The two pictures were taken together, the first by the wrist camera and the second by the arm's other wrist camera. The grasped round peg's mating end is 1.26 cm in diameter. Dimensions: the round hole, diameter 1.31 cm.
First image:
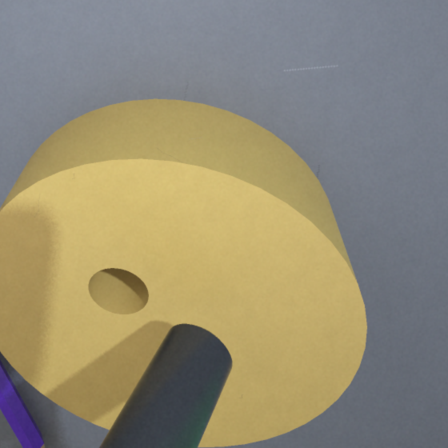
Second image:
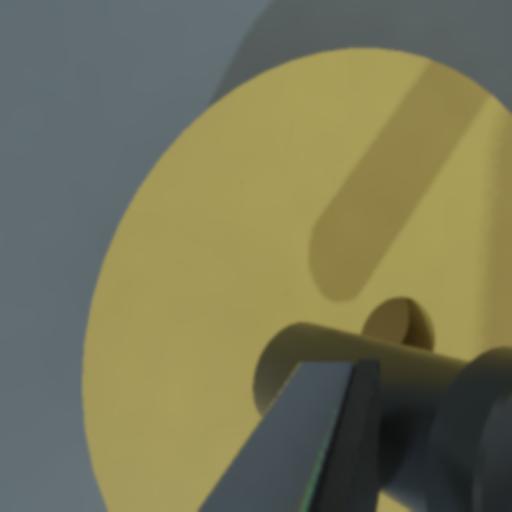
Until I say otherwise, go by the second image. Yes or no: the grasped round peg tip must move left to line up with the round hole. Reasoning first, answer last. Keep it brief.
Leading end at (293, 372), round hole at (397, 342)
Gap along the axis ≈ 11.4 mm
Pushed straight in, it lands at (291, 357)
Its miss has a component of 104.8 px left
Scale that way ≈ 6.07 px/mm
Offset = 104.8 / 6.07 = 17.3 mm
So: no
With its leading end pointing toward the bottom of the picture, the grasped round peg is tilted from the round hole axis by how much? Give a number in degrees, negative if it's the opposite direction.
2
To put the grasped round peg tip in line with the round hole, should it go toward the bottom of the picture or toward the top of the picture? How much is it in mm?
up, 1.4 mm
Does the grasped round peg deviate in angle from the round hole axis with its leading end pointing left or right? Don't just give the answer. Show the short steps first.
Leading end at (293, 372)
50 mm back along its center line: (480, 449)
If it were straight, that would be at (302, 496)
The difference has a component of 182.5 px right
At about 11.14 px/mm, that's 182.5 / 11.14 = 16.4 mm
Its rear end leans asin(16.4 / 50) = 19° that way, so its leading end points left
So: left
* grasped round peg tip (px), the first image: (200, 347)
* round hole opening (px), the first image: (118, 291)
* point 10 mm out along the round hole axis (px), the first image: (110, 327)
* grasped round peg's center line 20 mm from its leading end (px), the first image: (156, 433)
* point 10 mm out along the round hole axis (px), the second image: (406, 353)
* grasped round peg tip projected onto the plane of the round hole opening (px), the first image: (201, 303)
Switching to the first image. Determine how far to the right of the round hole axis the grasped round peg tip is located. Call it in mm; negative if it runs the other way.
17.3
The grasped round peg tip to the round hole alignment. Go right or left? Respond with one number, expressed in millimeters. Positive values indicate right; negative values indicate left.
-17.3
